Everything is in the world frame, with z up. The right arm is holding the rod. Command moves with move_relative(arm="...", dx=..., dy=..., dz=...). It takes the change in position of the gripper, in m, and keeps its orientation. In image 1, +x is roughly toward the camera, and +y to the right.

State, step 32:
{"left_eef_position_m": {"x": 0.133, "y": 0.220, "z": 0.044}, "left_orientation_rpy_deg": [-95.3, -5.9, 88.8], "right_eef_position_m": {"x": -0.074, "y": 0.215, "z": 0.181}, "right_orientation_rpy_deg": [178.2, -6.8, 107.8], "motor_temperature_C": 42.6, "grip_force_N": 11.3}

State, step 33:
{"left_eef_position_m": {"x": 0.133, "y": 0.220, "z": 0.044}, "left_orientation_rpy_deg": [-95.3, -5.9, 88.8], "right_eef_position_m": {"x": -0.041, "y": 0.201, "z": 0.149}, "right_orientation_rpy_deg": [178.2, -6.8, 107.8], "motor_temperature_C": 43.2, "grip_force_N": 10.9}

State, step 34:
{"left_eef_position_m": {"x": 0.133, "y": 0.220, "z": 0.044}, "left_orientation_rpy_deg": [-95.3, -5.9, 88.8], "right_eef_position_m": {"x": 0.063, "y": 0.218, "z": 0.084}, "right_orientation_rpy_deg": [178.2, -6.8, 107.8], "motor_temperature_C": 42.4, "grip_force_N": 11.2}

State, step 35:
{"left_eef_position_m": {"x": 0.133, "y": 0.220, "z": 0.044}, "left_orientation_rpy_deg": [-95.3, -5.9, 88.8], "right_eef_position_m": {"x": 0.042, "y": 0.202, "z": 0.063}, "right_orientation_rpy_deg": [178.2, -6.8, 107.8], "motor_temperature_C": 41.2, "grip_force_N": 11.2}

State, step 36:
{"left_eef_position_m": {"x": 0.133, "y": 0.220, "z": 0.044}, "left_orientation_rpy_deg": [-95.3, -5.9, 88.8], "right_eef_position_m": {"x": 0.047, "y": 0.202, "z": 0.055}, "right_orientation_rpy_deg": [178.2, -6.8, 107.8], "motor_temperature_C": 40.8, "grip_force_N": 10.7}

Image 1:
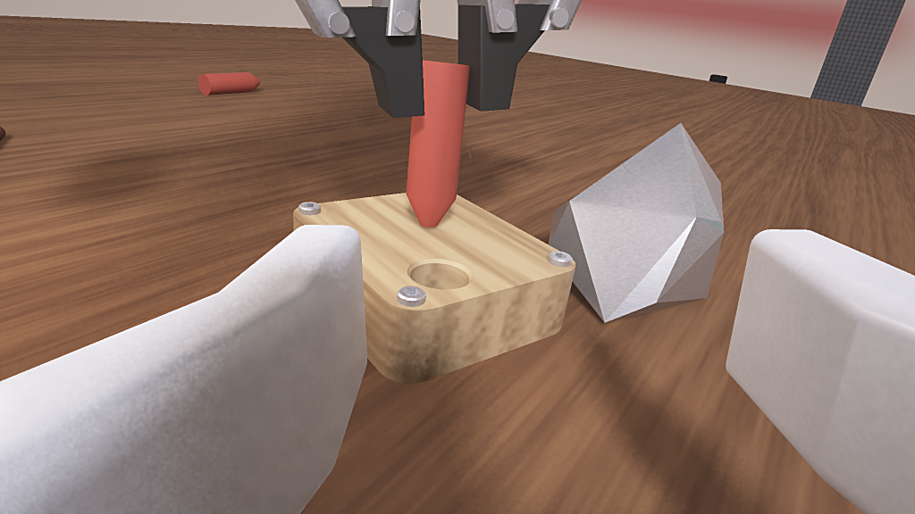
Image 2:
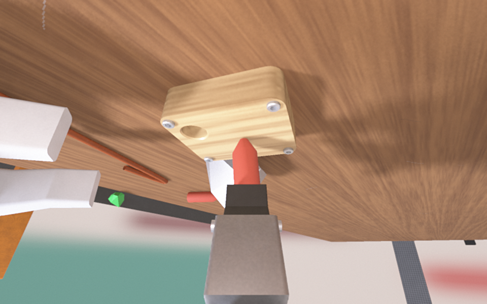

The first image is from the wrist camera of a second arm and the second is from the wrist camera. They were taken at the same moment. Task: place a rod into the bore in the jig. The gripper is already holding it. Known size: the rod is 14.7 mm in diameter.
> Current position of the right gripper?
{"x": 0.047, "y": 0.202, "z": 0.055}
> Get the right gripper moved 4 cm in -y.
move_relative(arm="right", dx=0.000, dy=-0.040, dz=0.000)
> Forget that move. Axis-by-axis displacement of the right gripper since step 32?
{"x": 0.121, "y": -0.013, "z": -0.126}
